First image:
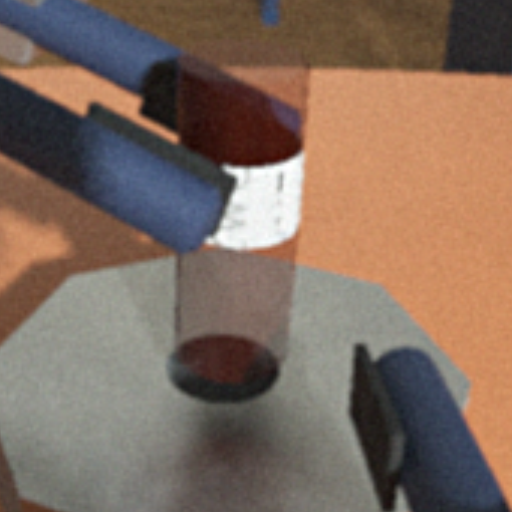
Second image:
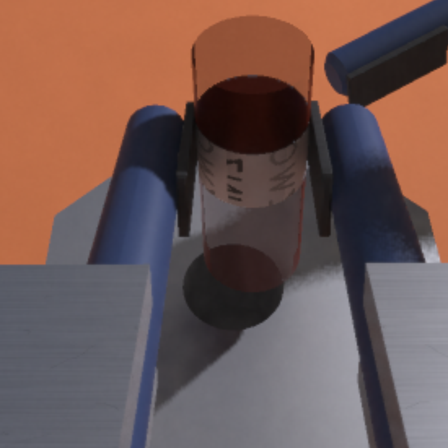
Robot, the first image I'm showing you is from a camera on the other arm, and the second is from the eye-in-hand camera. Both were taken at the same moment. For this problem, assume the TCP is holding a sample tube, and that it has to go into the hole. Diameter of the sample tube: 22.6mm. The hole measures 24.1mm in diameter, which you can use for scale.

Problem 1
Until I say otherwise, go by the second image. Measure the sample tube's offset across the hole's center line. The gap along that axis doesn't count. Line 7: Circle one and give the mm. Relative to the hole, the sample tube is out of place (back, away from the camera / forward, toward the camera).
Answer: Back, away from the camera, 4 mm
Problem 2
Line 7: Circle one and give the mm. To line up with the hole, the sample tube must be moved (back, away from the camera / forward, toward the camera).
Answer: Forward, toward the camera, 4 mm
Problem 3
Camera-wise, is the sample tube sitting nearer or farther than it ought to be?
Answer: farther
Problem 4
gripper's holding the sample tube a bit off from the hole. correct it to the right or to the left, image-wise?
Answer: to the left
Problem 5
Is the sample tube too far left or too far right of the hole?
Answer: right
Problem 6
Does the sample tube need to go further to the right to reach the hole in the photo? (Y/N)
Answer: N
